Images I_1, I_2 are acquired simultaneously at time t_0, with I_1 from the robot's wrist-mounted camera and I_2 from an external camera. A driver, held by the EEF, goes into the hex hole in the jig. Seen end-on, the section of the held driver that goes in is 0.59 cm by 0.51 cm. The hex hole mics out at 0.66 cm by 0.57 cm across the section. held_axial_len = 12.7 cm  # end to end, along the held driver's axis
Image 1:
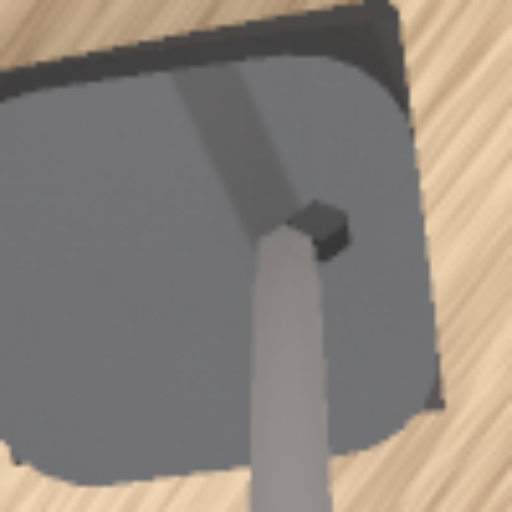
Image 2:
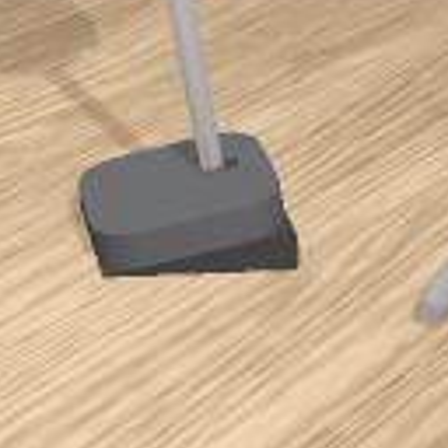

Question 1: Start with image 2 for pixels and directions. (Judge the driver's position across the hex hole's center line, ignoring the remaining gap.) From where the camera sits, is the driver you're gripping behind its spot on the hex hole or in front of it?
In front
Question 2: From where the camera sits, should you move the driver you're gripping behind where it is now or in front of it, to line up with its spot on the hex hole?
Behind
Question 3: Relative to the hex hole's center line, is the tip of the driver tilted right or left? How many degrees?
0°
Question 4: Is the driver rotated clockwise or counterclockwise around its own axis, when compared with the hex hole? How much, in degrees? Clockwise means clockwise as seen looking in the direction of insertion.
6° clockwise
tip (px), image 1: [286, 252]
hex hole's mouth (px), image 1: [319, 232]
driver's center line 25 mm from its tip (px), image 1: [288, 346]
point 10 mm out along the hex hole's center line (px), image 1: [321, 266]
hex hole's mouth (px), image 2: [225, 163]
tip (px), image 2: [212, 165]
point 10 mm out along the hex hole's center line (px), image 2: [218, 126]
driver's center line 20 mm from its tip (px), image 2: [197, 90]
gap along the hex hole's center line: 1.0 mm
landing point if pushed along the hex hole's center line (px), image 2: [212, 169]
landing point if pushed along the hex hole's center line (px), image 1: [286, 248]
